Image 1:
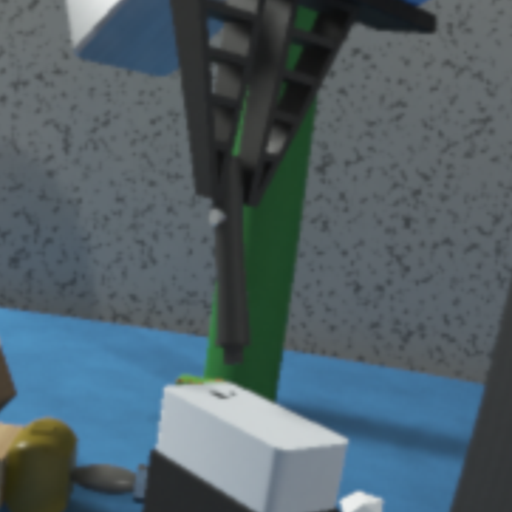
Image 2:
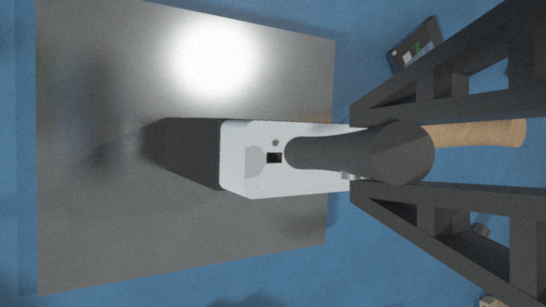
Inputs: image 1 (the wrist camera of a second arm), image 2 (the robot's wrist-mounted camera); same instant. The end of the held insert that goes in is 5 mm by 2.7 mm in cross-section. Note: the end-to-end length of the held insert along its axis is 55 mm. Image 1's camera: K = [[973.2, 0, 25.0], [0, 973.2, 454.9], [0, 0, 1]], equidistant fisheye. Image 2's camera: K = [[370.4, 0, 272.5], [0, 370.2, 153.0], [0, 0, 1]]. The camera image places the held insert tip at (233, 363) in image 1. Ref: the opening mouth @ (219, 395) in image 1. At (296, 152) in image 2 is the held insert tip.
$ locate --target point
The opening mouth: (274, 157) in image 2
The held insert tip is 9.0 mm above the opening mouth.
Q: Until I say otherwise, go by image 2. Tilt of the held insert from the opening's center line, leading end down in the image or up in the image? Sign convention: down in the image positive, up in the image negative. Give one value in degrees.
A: 2

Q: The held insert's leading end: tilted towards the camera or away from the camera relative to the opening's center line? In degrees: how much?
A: Away, 21°

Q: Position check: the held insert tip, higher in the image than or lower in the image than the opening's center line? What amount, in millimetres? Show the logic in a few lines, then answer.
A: Leading end at (296, 152), opening at (274, 157)
Gap along the axis ≈ 9.0 mm
Pushed straight in, it lands at (278, 150)
Its miss has a component of 8.1 px up in the image
Scale that way ≈ 3.3 px/mm
Offset = 8.1 / 3.3 = 2.5 mm
=> Higher, 2.5 mm
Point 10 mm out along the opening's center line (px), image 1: (224, 358)
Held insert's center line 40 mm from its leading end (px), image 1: (227, 214)
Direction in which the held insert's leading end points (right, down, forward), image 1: [0.01, 1.00, -0.01]
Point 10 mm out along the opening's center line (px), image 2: (293, 161)
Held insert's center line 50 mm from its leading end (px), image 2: (385, 153)
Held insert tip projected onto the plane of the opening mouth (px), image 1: (229, 396)
